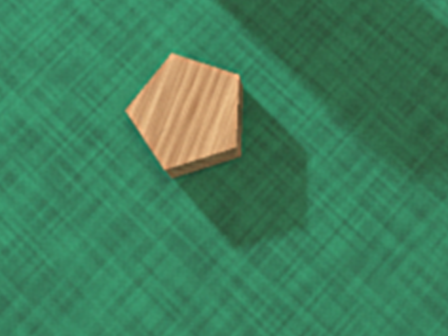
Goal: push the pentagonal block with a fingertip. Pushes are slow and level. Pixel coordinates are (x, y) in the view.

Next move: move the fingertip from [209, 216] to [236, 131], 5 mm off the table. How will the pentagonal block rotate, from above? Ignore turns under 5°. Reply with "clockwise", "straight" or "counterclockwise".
counterclockwise
